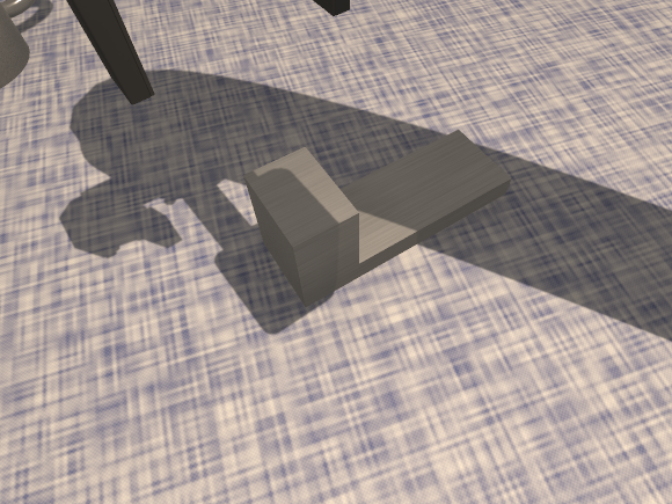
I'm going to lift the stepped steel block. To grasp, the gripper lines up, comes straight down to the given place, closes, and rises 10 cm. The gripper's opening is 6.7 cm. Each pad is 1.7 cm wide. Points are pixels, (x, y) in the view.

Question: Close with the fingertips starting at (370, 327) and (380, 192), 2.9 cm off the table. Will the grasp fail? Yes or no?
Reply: Yes
